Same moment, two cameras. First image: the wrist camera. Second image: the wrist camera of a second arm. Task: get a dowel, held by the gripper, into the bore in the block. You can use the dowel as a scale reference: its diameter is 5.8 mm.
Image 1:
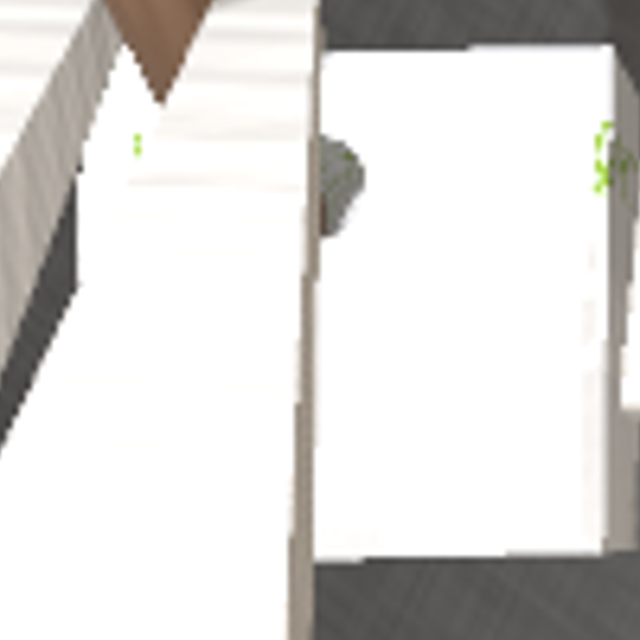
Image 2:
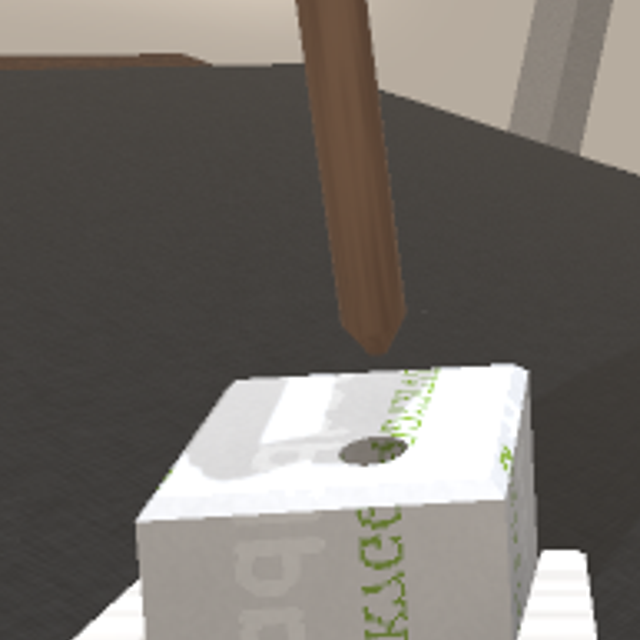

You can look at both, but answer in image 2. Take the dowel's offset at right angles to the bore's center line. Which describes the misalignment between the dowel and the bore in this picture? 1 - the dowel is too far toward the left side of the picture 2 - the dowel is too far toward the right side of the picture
2
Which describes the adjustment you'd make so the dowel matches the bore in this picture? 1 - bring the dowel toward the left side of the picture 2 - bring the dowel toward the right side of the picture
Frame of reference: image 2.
1
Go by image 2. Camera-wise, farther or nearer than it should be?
Farther
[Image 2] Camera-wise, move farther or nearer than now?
Nearer
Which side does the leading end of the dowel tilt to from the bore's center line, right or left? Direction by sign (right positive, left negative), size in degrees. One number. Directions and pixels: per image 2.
3
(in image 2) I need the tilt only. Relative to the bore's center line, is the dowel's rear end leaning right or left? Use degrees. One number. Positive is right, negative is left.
-3
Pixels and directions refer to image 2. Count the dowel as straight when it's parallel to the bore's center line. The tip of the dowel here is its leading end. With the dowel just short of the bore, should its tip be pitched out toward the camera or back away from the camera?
Out toward the camera
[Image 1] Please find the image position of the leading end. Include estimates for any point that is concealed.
(286, 240)
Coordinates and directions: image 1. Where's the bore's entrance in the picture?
(317, 187)
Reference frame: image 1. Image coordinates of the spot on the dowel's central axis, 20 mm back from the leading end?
(235, 132)
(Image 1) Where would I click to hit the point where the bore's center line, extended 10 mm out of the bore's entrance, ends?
(289, 170)
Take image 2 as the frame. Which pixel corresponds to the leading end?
(378, 350)
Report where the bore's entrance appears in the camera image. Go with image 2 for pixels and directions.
(373, 450)
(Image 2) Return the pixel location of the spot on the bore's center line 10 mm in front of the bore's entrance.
(366, 342)
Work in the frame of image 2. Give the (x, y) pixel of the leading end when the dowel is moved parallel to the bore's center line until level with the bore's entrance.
(383, 433)
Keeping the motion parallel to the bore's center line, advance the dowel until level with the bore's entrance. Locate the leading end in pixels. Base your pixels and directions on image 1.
(309, 250)
